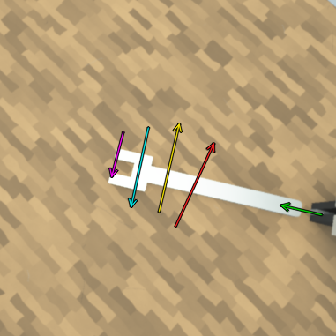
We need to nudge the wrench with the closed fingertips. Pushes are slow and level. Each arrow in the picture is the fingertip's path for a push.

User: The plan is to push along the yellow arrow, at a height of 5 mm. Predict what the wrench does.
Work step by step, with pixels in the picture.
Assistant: The push goes from [159, 211] to [179, 124].
In the picture, it goes mostly up.
The center of mass is at [196, 185].
The push's line passes left of the center of mass.
Pushing up, left of the center of mass, turns it clockwise.
Answer: It slides, and turns clockwise by about 40° (seen from above).
